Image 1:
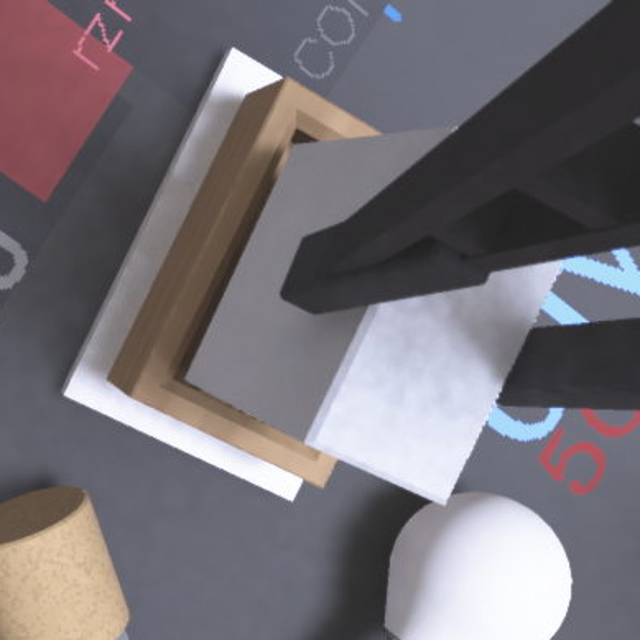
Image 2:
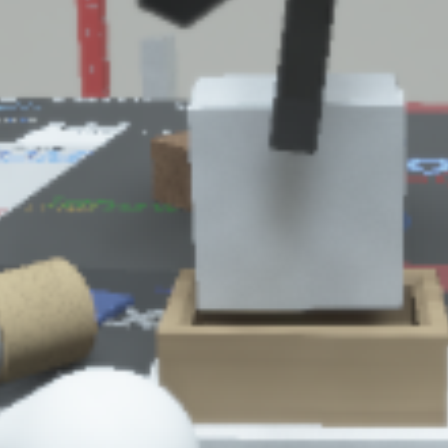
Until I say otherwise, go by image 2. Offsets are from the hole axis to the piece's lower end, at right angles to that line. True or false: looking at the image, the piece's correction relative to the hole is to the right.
True
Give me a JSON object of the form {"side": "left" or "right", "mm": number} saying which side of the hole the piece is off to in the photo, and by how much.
{"side": "left", "mm": 1}
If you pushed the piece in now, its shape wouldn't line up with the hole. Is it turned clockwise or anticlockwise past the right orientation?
It's turned anticlockwise past it.
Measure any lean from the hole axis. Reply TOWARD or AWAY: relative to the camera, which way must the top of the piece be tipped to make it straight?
AWAY
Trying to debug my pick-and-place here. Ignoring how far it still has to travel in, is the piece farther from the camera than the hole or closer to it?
Farther
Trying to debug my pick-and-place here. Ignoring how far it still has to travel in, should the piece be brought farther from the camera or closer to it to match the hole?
Closer
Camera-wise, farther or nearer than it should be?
Farther
